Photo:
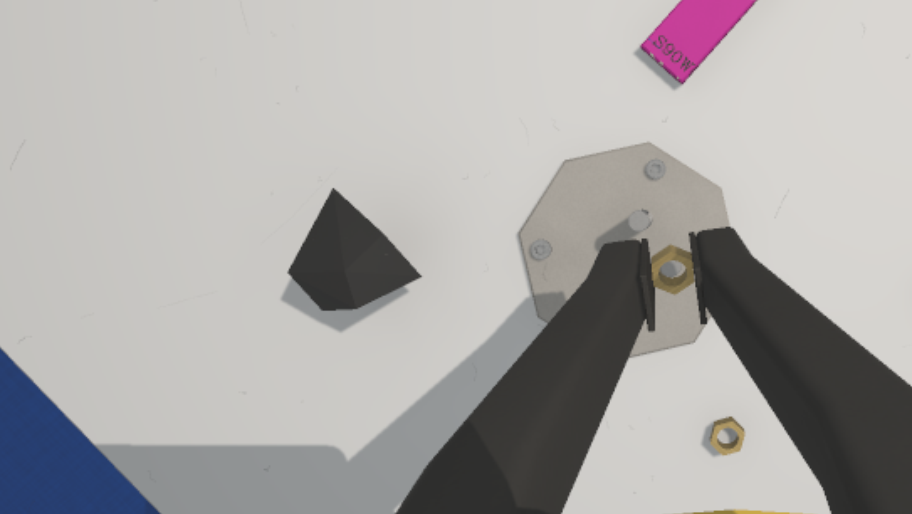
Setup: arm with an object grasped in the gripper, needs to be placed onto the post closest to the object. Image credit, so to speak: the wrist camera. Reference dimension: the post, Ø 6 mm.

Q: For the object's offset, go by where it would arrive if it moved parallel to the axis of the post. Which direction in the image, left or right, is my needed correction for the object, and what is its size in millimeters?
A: Left, 1 mm
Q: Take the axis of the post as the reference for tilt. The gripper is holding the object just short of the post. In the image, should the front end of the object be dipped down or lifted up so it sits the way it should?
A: down
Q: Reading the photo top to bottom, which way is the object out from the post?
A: Toward the top
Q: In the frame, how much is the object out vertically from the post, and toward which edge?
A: 3 mm, toward the top edge
